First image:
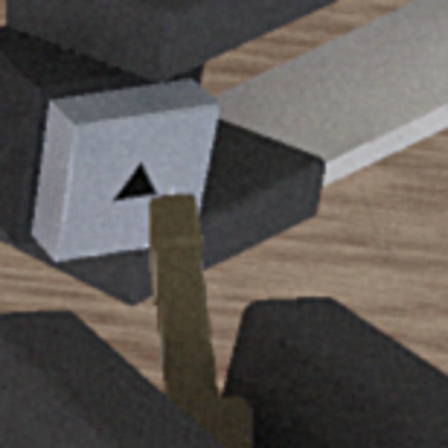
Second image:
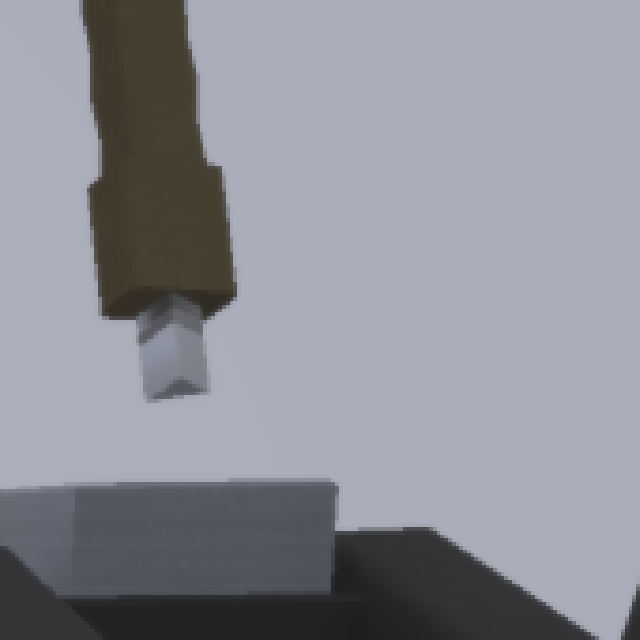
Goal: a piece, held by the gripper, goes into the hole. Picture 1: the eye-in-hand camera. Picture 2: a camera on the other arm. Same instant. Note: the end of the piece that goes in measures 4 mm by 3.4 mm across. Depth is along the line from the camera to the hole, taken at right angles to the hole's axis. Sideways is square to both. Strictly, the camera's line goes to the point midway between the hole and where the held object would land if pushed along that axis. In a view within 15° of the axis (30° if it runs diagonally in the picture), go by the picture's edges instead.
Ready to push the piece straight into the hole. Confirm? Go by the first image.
Not yet. Tilt the piece's tail end 15 deg toward the top of the picture and 15 deg further from the camera, pivoting on its tip. Turn it 9 deg clockwise, as seen from its tail end. Shift the piece 1.2 mm toward the bottom of the picture. Then slide it straight in.
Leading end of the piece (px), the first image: x=169, y=200
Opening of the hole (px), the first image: x=137, y=186
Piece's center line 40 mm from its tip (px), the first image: x=191, y=404
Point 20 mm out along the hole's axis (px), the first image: x=222, y=270
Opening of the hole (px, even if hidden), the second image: x=152, y=485
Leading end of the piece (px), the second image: x=178, y=390
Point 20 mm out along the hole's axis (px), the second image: x=170, y=178
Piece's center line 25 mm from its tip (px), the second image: x=139, y=57
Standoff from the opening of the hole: 6.2 mm
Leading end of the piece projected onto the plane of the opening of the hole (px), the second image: x=172, y=484
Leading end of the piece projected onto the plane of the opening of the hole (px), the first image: x=144, y=176
